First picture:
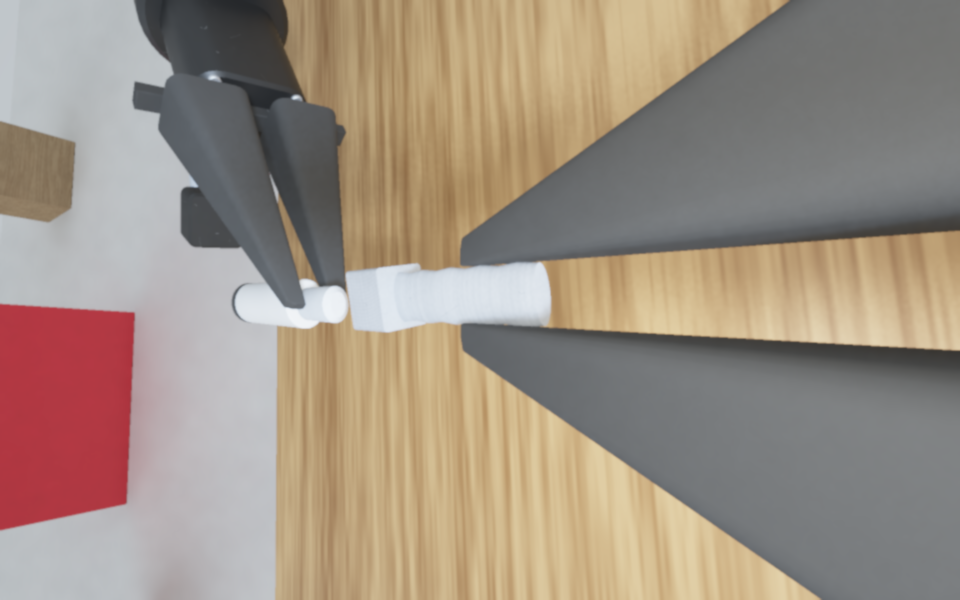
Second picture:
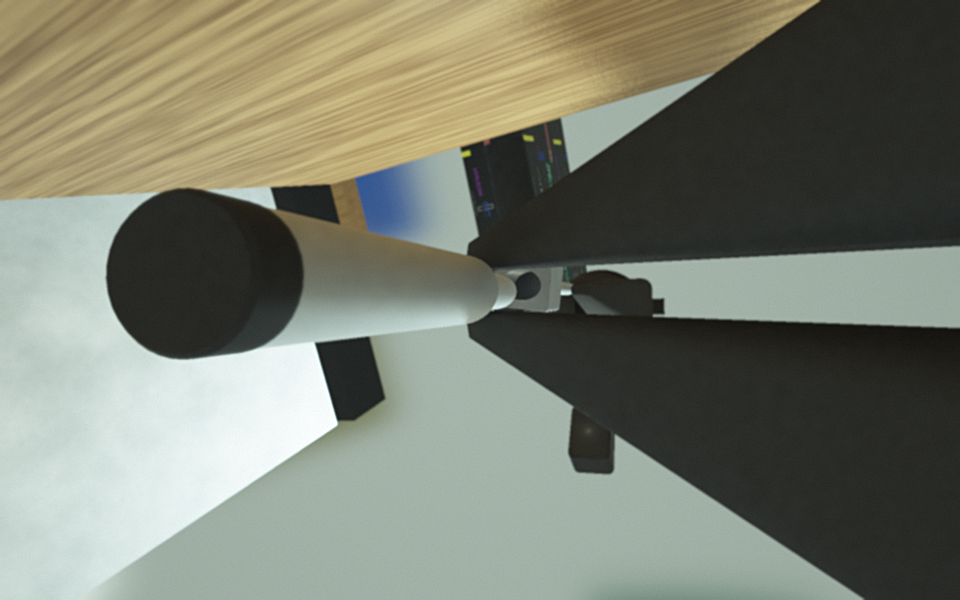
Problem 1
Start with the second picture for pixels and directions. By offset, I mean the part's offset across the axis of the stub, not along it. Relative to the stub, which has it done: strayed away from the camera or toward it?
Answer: toward
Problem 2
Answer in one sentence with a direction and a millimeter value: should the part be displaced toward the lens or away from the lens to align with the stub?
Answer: It should be displaced 2.0 mm away from the lens.
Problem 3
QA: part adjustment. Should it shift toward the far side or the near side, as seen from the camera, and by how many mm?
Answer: Far side, 2.0 mm
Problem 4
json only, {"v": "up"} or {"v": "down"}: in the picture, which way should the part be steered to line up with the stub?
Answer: {"v": "down"}
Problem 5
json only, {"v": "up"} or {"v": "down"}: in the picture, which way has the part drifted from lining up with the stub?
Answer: {"v": "up"}
